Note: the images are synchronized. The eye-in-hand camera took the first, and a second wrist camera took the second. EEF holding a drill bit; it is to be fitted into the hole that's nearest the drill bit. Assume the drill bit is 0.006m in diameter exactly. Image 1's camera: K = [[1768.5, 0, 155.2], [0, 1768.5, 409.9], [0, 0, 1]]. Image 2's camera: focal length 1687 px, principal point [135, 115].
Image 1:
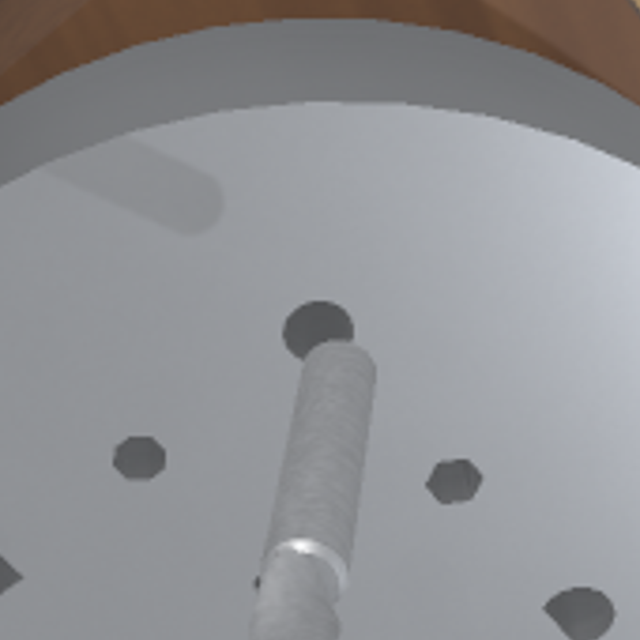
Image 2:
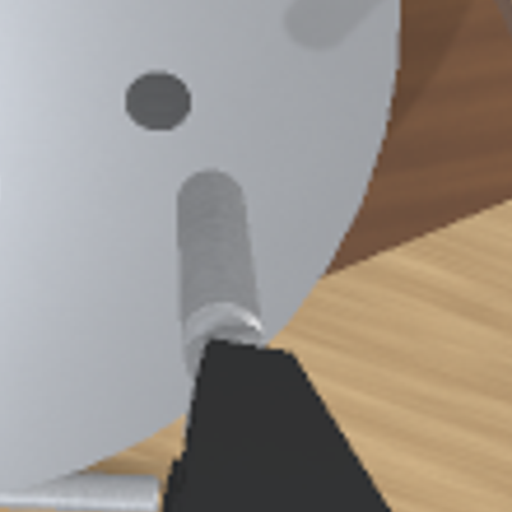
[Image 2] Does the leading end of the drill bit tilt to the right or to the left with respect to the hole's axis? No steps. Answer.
Left
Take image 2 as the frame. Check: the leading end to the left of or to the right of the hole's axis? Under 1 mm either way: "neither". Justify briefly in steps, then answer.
Leading end at [210, 199], hole at [158, 101]
Gap along the axis ≈ 15.9 mm
Pushed straight in, it lands at [213, 117]
Its miss has a component of 56.0 px to the right
Scale that way ≈ 10.44 px/mm
Offset = 56.0 / 10.44 = 5.4 mm
Final answer: Right
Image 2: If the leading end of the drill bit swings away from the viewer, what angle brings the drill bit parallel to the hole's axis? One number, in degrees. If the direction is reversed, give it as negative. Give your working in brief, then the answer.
If it were straight, the drill bit would be seen about 30° from end-on
It's seen about 21° from end-on
Its back end leans 30 - 21 = 9° toward the viewer, so its leading end points away from the viewer
Final answer: -9
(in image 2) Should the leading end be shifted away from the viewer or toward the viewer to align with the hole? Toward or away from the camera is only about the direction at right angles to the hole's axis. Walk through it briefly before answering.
Image 2: leading end at [210, 199], hole at [158, 101]
Image 1: leading end at [340, 369], hole at [318, 332]
Let g be the gap along the axis, d the offset away from image 2's camera, and s the offset to the right in image 2
s ≈ 5.4 mm
In image 2 it looks 8.1 mm out along the axis: 0.45 g + 0.89 d - 0.03 s = 8.1
In image 1 it looks 1.3 mm across the axis (right is positive): 1.0 d + 0.01 s = 1.3
Solving: g = 15.9 mm, d = 1.2 mm
Final answer: Toward
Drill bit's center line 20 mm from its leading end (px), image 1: [316, 507]
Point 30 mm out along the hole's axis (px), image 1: [346, 527]
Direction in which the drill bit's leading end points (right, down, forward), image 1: [0.17, -0.51, 0.84]
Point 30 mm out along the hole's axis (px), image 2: [141, 270]
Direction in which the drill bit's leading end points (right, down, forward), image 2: [0.01, -0.31, 0.95]
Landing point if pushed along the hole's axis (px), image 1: [325, 277]
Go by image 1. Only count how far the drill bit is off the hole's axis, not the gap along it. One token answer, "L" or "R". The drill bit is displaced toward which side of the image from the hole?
R
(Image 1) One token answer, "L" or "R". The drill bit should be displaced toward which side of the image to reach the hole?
L
